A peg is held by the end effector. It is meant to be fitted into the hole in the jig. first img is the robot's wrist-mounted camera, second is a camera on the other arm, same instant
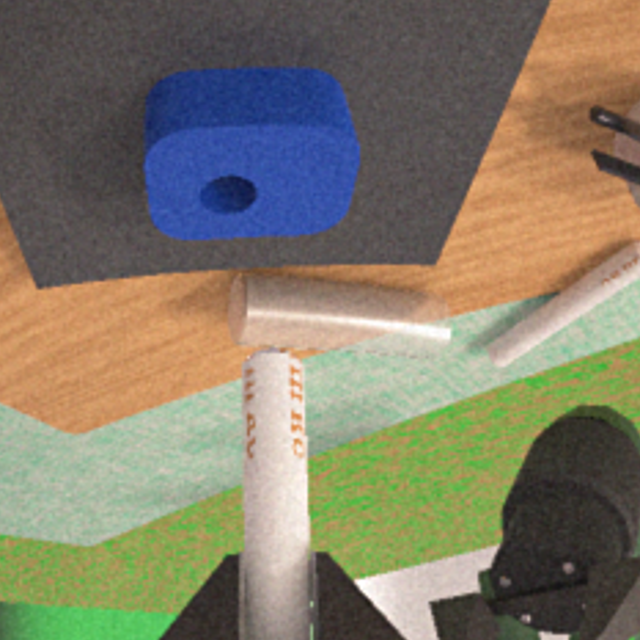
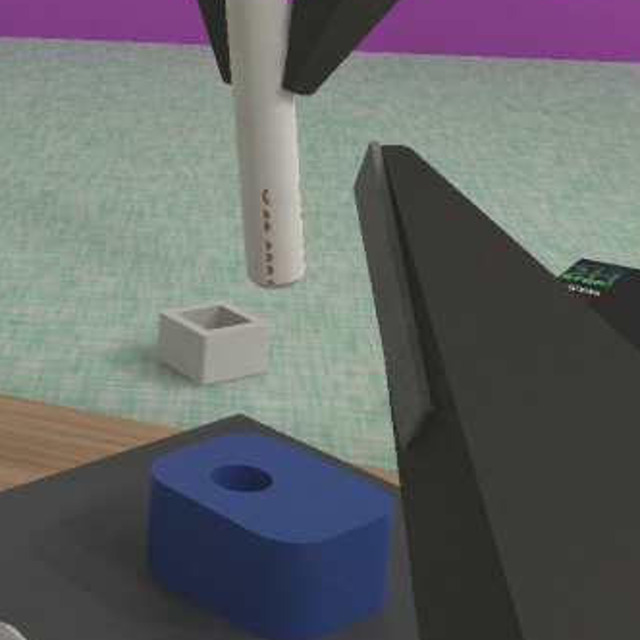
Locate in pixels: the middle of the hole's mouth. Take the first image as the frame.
[228, 195]
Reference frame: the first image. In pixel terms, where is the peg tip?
[272, 356]
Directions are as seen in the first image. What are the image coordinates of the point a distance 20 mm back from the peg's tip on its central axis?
[274, 459]
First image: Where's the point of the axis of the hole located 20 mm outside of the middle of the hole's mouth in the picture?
[235, 263]
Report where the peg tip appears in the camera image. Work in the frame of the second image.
[276, 282]
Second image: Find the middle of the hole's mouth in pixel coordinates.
[241, 478]
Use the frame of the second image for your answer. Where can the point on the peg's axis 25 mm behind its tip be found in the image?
[267, 158]
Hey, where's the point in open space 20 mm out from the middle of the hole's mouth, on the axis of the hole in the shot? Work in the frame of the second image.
[247, 387]
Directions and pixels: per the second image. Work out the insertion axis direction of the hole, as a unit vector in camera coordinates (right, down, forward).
[-0.01, 0.97, 0.26]
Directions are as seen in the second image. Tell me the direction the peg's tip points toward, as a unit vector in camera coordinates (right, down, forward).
[0.12, 0.96, 0.26]
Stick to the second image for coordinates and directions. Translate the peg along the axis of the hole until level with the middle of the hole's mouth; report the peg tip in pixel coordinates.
[262, 486]
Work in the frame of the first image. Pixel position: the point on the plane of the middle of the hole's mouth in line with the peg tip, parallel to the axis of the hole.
[251, 191]
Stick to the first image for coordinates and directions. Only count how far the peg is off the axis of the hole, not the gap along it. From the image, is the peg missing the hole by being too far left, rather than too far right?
No
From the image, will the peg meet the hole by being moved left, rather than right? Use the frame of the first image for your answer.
Yes
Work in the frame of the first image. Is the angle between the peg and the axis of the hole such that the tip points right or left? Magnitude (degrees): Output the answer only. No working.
5 degrees right
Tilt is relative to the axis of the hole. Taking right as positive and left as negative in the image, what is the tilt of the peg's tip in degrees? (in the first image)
5°
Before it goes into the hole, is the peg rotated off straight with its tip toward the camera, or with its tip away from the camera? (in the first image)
It's rotated with its tip toward the camera.
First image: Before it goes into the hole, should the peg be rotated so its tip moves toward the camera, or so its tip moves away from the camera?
It should be rotated so its tip moves away from the camera.
